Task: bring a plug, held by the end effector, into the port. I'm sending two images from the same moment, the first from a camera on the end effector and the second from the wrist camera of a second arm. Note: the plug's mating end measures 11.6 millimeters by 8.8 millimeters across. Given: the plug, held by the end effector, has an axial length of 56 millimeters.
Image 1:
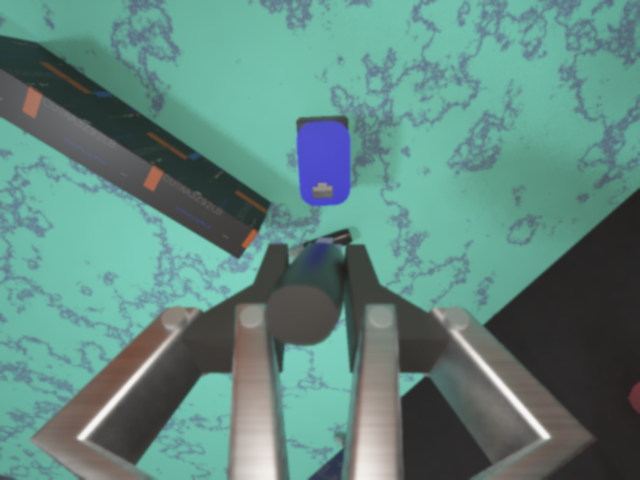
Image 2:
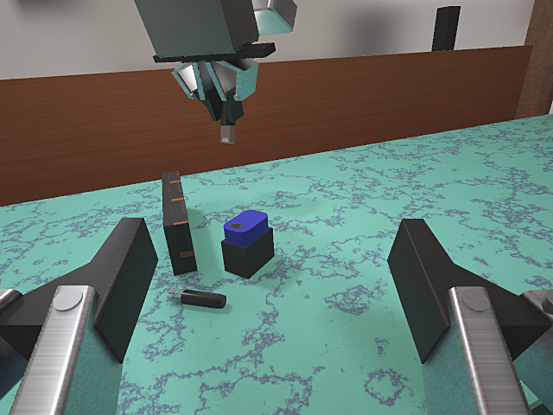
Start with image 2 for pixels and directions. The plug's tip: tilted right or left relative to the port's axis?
left
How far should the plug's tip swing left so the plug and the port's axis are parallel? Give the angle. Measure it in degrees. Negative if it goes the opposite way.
-8
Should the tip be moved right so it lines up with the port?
no
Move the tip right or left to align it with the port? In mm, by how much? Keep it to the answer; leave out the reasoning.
left, 1.9 mm
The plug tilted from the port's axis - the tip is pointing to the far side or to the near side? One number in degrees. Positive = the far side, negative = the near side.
-17
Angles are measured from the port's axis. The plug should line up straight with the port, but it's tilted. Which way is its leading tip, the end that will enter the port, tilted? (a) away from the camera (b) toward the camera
b
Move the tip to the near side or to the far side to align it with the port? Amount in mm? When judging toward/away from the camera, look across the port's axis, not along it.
near side, 2.4 mm
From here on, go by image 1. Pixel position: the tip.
(325, 252)
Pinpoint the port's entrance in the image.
(322, 192)
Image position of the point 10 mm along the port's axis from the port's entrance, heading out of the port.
(322, 197)
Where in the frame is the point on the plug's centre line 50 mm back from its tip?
(305, 303)
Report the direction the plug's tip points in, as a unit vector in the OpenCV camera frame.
[0.09, -0.15, 0.98]
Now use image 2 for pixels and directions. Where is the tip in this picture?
(227, 142)
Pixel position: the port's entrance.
(235, 226)
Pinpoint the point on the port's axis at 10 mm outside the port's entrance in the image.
(234, 217)
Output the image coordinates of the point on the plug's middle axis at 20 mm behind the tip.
(228, 120)
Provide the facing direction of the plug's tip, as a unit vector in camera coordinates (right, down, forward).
[-0.04, 0.99, 0.14]
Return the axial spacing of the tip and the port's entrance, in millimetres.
85.0 mm
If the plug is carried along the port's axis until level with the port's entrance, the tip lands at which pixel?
(237, 224)
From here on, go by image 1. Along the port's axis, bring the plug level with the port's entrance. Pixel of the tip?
(322, 187)
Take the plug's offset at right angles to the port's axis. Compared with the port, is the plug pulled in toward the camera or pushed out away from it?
Pulled in
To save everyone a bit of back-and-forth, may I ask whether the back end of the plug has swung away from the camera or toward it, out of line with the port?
Toward
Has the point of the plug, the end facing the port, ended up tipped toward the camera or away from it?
Away from it
